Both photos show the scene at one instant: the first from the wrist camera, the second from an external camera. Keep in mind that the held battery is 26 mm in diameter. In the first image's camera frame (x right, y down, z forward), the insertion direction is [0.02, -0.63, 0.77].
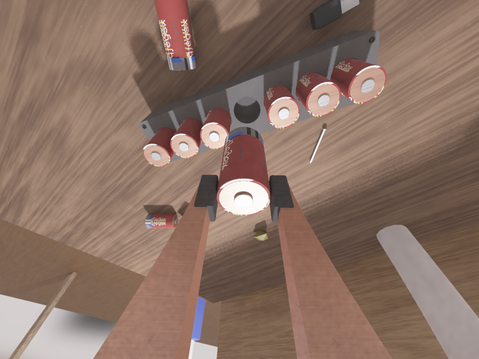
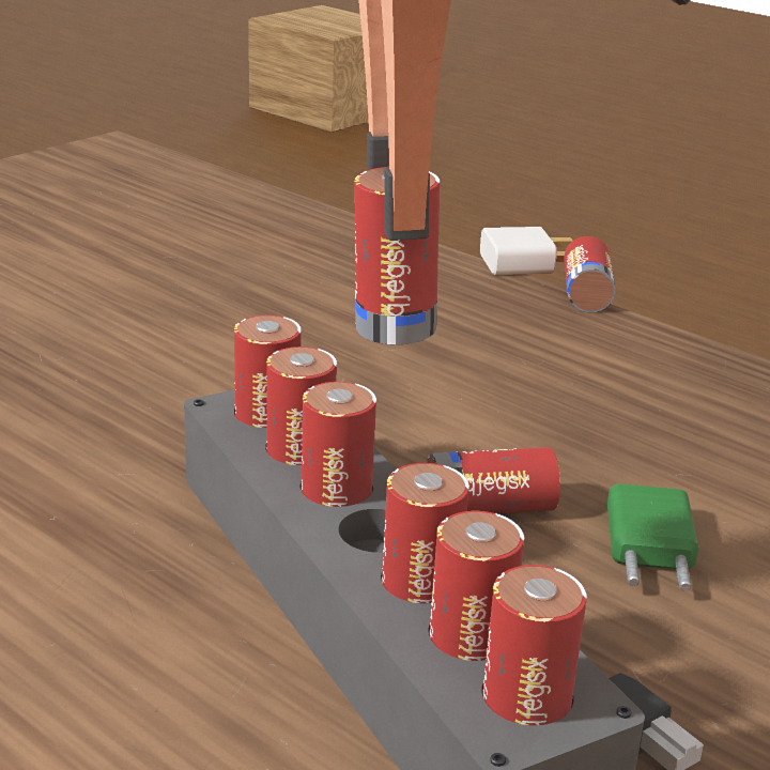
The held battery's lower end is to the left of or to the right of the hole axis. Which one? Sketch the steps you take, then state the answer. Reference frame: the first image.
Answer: Tip at [243, 144], hole at [247, 110]
Gap along the axis ≈ 76.2 mm
Pushed straight in, it lands at [244, 107]
Its miss has a component of 2.8 px to the left
Scale that way ≈ 1.0 px/mm
Offset = 2.8 / 1.0 = 2.8 mm
So: left

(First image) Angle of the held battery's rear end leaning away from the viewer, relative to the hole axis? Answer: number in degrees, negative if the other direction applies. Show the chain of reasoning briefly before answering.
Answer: Tip at [243, 144]
50 mm back along its center line: [243, 199]
If it were straight, that would be at [243, 196]
The difference has a component of 3.2 px away from the viewer
At about 1.5 px/mm, that's 3.2 / 1.5 = 2.1 mm
Its rear end leans asin(2.1 / 50) = 2° that way, so its tip points toward the viewer
So: 2

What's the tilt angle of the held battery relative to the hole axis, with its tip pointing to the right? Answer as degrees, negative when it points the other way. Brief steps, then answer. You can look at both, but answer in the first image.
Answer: Tip at [243, 144]
50 mm back along its center line: [243, 199]
If it were straight, that would be at [243, 196]
The difference has a component of 0.0 px to the left
At about 2.11 px/mm, that's 0.0 / 2.11 = 0.0 mm
Its rear end leans asin(0.0 / 50) = 0° that way
So: 0
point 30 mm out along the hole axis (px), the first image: [247, 122]
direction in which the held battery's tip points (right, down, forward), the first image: [0.02, -0.67, 0.75]
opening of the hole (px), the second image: [376, 530]
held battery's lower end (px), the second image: [396, 327]
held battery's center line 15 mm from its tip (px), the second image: [396, 285]
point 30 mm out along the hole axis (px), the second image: [380, 455]
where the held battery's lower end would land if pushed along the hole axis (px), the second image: [385, 524]
